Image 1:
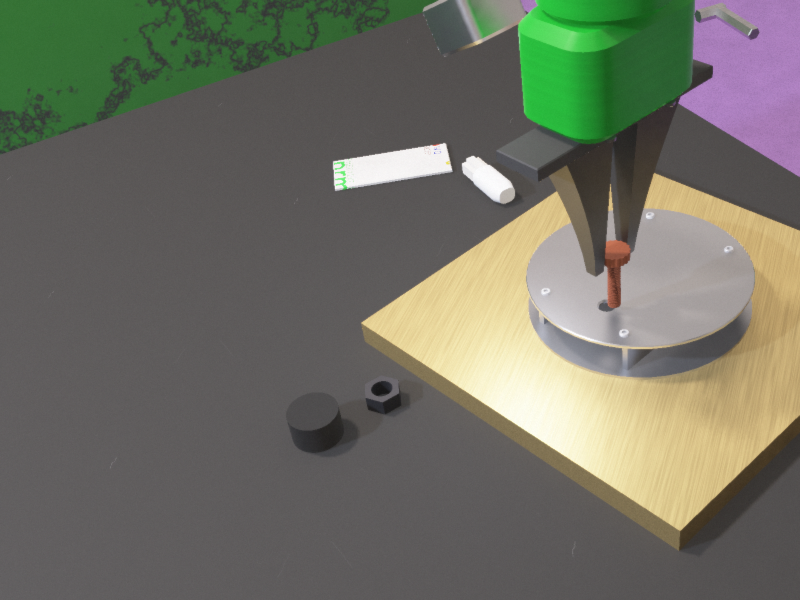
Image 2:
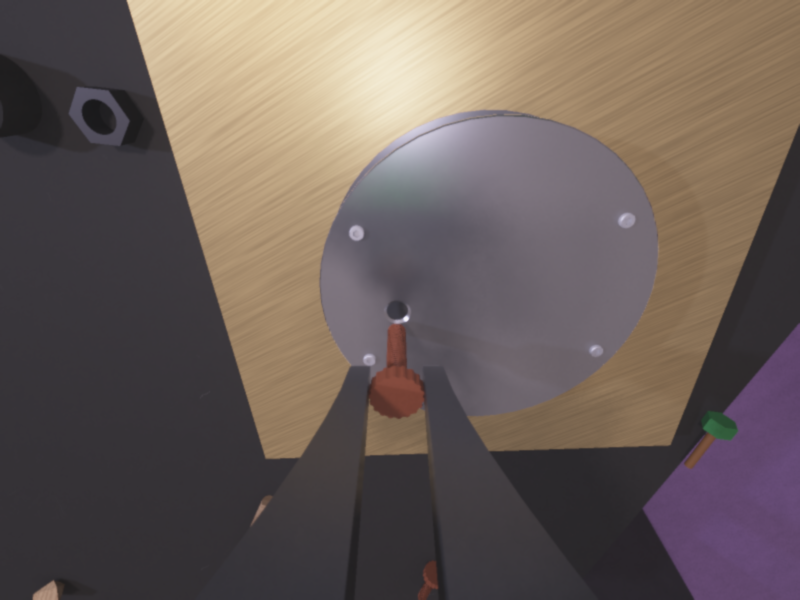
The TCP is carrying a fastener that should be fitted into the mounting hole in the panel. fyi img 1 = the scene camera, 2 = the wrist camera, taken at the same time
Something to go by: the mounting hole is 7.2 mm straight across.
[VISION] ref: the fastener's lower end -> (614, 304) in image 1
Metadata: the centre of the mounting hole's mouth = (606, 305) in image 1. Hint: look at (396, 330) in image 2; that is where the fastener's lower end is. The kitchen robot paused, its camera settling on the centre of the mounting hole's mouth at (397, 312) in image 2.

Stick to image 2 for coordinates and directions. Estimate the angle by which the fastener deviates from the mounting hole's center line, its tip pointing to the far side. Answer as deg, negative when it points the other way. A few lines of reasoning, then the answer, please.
If it were straight, the fastener would be seen about 34° from end-on
It's seen about 34° from end-on
Its back end leans 34 - 34 = 0°
Final answer: 0

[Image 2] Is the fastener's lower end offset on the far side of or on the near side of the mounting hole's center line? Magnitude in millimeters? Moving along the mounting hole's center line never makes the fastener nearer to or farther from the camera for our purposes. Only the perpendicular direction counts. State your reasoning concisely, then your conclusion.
Image 2: tip at (396, 330), mounting hole at (397, 312)
Image 1: tip at (614, 304), mounting hole at (606, 305)
Let g be the gap along the axis, d the offset away from image 2's camera, and s the offset to the right in image 2
s ≈ -0.2 mm
In image 2 it looks 6.0 mm out along the axis: 0.52 g + 0.86 d = 6.0
In image 1 it looks 0.5 mm out along the axis: 0.77 g - 0.44 d + 0.47 s = 0.5
Solving: g = 3.5 mm, d = 4.8 mm
Final answer: 4.8 mm to the far side

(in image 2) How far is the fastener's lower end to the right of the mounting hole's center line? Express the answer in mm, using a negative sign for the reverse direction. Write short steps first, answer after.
Tip at (396, 330), mounting hole at (397, 312)
Gap along the axis ≈ 3.5 mm
Pushed straight in, it lands at (396, 324)
Its miss has a component of 0.7 px left
Scale that way ≈ 3.03 px/mm
Offset = 0.7 / 3.03 = 0.2 mm
Final answer: -0.2

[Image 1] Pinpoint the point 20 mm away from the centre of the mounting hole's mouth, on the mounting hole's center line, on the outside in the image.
(606, 271)

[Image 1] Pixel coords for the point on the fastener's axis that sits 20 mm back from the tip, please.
(614, 269)

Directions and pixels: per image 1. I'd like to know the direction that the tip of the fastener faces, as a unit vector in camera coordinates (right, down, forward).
[0.14, 0.77, 0.62]

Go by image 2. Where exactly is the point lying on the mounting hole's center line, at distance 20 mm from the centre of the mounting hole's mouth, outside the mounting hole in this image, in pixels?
(397, 348)

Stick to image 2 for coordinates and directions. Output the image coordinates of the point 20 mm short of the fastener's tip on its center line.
(396, 370)

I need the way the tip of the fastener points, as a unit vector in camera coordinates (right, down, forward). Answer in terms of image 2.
[0.00, -0.48, 0.88]

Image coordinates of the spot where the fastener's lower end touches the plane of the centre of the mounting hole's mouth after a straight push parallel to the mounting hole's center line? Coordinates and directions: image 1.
(614, 310)

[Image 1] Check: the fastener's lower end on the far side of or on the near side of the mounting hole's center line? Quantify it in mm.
3.4 mm to the near side

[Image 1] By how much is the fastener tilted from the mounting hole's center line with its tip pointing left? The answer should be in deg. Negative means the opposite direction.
0
